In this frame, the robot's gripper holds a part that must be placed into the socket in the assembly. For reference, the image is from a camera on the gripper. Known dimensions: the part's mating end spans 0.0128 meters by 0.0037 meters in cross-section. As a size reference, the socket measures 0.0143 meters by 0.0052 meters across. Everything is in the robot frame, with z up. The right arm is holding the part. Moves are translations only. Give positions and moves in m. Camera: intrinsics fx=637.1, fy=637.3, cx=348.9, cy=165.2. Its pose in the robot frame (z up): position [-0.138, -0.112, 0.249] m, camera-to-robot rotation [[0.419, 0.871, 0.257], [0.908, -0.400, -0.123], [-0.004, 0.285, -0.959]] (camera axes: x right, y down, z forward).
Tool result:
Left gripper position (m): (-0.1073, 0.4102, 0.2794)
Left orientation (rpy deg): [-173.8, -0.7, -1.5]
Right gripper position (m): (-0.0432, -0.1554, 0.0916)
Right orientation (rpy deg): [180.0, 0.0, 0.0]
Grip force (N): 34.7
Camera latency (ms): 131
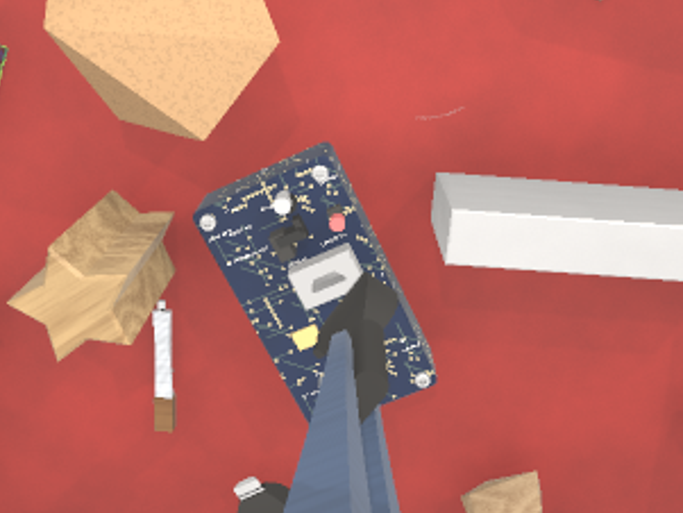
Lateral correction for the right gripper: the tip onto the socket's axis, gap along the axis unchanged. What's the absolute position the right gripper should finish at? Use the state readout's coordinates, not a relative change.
(-0.0412, -0.1685, 0.0916)
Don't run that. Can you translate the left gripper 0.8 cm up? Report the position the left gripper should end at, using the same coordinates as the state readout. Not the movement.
(-0.1073, 0.4102, 0.2874)
